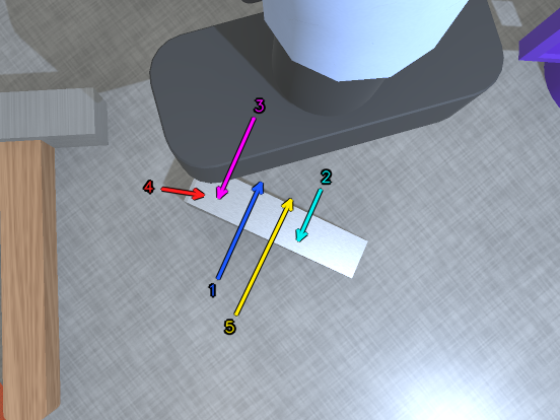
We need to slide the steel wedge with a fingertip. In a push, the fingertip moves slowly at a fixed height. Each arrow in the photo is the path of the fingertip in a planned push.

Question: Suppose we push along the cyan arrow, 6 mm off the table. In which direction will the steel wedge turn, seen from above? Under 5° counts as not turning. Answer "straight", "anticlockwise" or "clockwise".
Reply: clockwise
